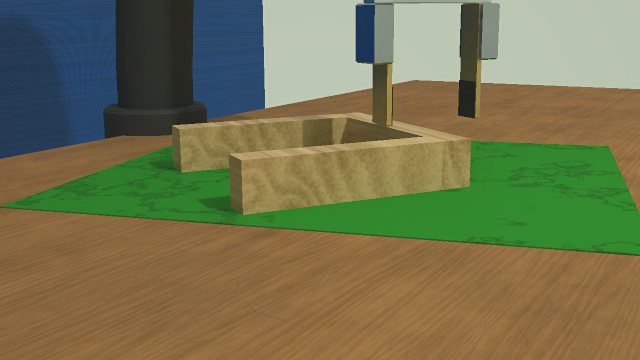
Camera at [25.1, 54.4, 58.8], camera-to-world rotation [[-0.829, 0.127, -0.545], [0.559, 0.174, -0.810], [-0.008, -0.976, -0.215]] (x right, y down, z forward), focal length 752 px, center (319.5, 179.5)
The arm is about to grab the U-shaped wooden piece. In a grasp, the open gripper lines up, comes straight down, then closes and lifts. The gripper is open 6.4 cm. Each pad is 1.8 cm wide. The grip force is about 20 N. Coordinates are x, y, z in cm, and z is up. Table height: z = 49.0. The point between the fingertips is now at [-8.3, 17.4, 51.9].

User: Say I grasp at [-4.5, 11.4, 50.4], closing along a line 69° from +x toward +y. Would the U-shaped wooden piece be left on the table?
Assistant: No.
